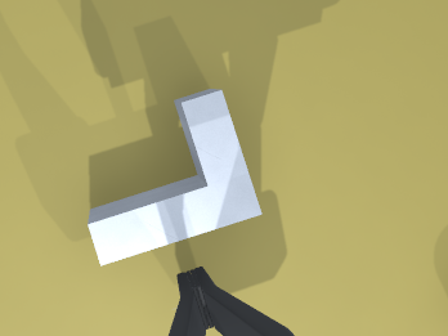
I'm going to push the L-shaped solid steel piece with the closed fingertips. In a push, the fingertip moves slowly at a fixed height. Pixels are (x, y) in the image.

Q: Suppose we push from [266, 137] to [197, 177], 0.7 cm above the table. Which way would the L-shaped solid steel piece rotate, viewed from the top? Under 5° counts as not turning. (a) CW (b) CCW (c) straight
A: c
